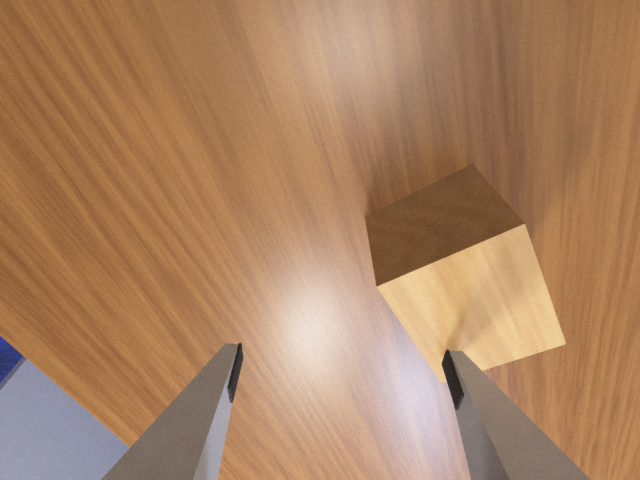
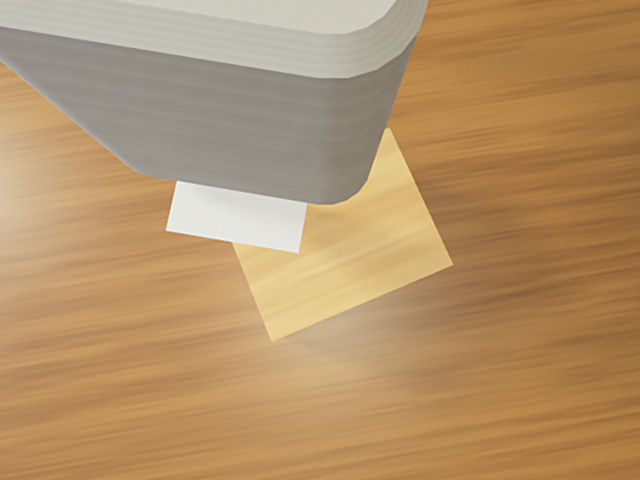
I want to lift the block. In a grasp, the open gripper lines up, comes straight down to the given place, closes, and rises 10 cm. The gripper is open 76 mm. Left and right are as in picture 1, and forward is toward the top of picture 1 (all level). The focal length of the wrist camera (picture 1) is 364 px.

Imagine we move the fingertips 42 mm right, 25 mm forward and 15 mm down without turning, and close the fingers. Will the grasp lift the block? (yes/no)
yes
